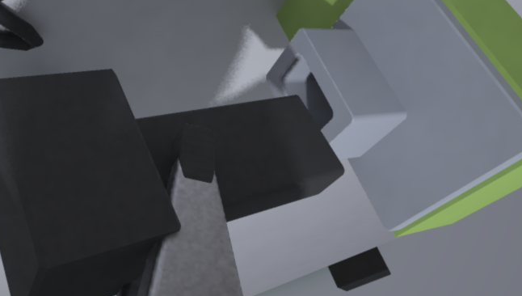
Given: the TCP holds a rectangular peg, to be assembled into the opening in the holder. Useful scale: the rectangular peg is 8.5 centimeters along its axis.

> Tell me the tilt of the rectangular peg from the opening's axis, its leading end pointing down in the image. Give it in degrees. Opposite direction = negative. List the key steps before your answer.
Leading end at [306, 144]
50 mm back along its center line: [156, 178]
If it were straight, that would be at [147, 161]
The difference has a component of 16.0 px down in the image
At about 4.11 px/mm, that's 16.0 / 4.11 = 3.9 mm
Its tail end leans asin(3.9 / 50) = 4° that way, so its leading end points up in the image
Answer: -4

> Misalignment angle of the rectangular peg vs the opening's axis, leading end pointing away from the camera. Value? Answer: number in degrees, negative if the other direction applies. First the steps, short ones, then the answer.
If it were straight, the rectangular peg would be seen about 50° from end-on
It's seen about 46° from end-on
Its tail end leans 50 - 46 = 4° toward the camera, so its leading end points away from the camera
Answer: 4

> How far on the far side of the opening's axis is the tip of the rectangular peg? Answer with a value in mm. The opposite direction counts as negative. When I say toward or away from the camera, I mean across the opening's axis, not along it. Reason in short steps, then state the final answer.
Leading end at [306, 144], opening at [304, 95]
Gap along the axis ≈ 22.9 mm
Pushed straight in, it lands at [363, 138]
Its miss has a component of 55.7 px toward the camera
Scale that way ≈ 2.12 px/mm
Offset = 55.7 / 2.12 = 26.3 mm
Answer: -26.3
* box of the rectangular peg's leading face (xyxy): [271, 92, 346, 196]
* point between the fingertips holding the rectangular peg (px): [176, 162]
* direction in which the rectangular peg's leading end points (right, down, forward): [0.85, -0.14, 0.51]
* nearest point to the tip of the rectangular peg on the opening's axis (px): [251, 98]
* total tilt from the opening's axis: 7 degrees
